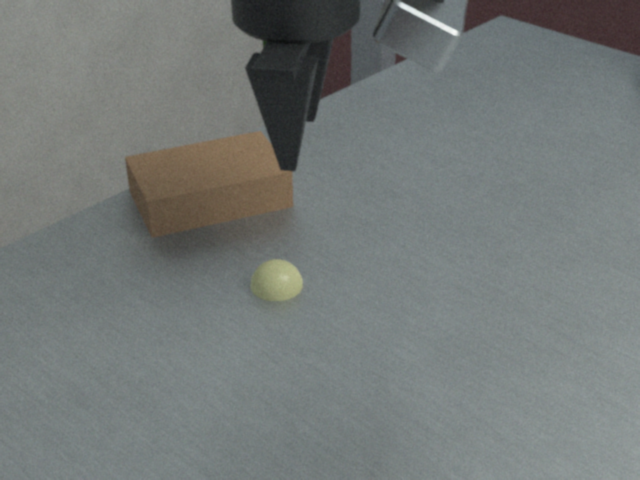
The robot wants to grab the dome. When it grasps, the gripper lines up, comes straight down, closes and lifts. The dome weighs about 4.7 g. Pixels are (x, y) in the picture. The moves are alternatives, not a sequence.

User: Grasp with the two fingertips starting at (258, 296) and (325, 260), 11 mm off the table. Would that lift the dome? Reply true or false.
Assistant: false

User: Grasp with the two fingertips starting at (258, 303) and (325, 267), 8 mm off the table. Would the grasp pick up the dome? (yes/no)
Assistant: no

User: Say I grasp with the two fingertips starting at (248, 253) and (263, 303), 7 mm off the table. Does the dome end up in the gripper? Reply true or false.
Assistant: false

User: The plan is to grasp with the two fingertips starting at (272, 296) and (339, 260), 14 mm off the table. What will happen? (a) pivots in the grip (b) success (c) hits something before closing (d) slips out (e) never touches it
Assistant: e

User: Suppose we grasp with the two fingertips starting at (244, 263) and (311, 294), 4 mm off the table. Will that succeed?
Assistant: Yes
